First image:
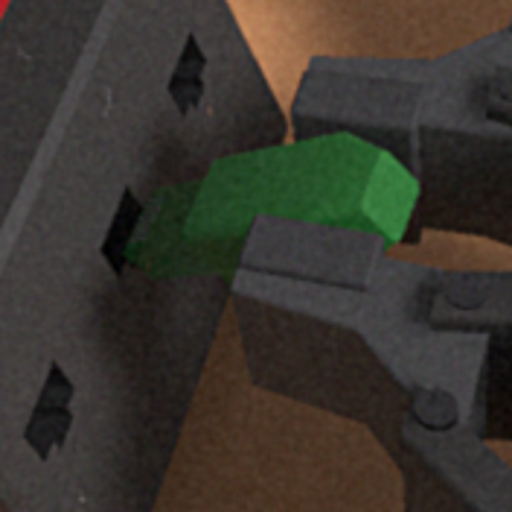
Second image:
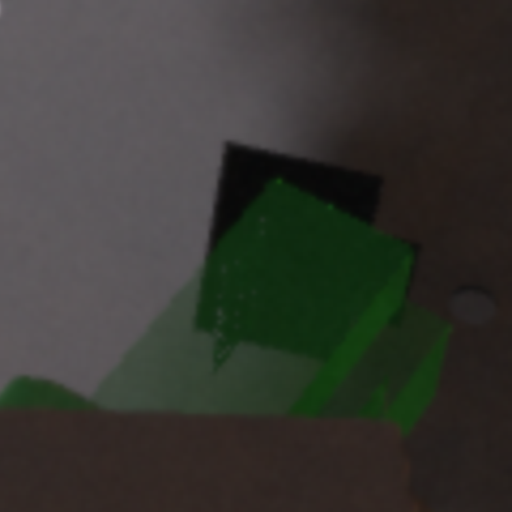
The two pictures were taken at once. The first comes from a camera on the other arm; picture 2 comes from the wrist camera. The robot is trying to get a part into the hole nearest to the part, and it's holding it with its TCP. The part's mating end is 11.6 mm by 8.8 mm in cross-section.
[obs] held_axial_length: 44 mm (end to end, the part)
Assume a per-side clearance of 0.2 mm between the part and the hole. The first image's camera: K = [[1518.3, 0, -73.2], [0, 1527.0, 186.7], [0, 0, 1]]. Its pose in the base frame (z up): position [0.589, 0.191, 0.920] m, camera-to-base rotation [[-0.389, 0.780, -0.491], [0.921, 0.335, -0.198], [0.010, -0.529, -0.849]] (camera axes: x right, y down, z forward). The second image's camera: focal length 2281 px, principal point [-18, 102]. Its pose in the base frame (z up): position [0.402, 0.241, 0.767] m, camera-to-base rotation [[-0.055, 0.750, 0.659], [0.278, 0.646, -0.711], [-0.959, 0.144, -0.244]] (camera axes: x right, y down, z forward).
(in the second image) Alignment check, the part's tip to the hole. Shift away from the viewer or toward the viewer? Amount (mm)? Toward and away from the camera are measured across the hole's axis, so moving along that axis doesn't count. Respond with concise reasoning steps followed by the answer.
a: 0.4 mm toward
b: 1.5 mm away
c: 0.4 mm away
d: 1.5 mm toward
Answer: The second image: leading end at [331, 298], hole at [284, 256]
The first image: leading end at [152, 234], hole at [122, 231]
Let g be the gap along the axis, d the offset away from the second image's camera, and s the offset to the right in the second image
s ≈ 2.4 mm
In the second image it looks 1.2 mm out along the axis: 0.7 g + 0.72 d - 0.01 s = 1.2
In the first image it looks 4.3 mm out along the axis: 0.86 g - 0.32 d + 0.4 s = 4.3
Solving: g = 3.3 mm, d = -1.5 mm
Answer: b
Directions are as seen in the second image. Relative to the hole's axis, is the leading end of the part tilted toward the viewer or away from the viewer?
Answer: Toward
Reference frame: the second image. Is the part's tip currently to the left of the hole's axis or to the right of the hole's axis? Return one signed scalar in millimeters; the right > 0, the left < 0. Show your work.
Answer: Leading end at [331, 298], hole at [284, 256]
Gap along the axis ≈ 3.3 mm
Pushed straight in, it lands at [343, 247]
Its miss has a component of 54.7 px to the right
Scale that way ≈ 22.66 px/mm
Offset = 54.7 / 22.66 = 2.4 mm
Answer: 2.4
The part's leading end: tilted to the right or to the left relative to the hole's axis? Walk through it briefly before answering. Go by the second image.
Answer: Leading end at [331, 298]
10 mm back along its center line: [209, 452]
If it were straight, that would be at [291, 469]
The difference has a component of 83.0 px to the left
At about 24.99 px/mm, that's 83.0 / 24.99 = 3.3 mm
Its back end leans asin(3.3 / 10) = 19° that way, so its leading end points to the right
Answer: Right
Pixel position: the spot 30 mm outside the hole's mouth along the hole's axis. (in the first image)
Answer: [318, 236]
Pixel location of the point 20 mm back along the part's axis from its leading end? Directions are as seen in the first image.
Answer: [251, 218]
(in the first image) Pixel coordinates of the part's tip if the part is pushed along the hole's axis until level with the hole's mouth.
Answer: [132, 233]
